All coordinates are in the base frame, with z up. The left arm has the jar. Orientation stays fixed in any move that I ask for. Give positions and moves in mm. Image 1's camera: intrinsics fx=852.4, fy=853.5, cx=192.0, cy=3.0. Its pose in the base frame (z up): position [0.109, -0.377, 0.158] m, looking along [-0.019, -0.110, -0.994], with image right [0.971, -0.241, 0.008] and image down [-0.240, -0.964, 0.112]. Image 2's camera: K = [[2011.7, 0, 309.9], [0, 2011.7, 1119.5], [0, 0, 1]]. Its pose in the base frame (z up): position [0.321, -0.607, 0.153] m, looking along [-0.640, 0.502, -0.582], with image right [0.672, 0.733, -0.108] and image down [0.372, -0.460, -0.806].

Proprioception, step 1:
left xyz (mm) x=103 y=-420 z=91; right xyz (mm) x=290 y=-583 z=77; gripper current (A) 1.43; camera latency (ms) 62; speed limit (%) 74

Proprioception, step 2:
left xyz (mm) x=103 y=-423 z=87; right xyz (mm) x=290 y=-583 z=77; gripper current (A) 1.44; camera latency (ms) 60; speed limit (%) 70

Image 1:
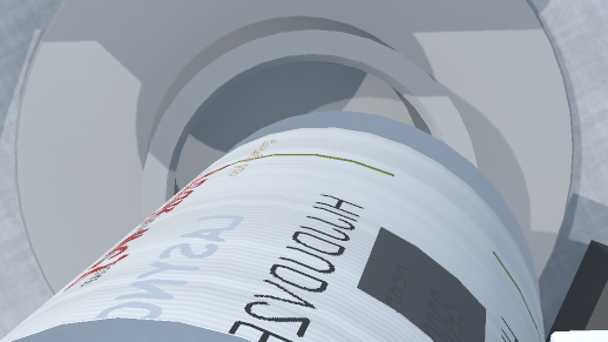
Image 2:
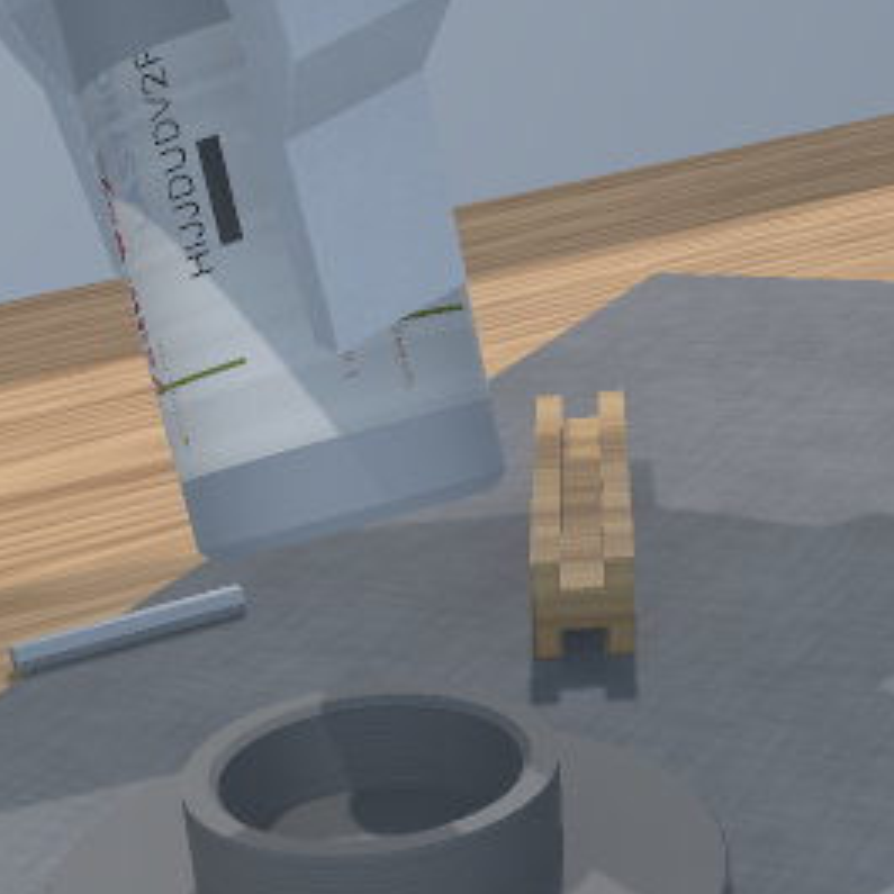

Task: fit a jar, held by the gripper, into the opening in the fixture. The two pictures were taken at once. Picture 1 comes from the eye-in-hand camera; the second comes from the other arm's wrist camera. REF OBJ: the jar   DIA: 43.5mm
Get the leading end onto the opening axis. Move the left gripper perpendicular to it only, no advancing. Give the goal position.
x=103 y=-425 z=87
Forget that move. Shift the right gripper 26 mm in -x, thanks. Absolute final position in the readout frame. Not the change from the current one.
x=264 y=-583 z=77
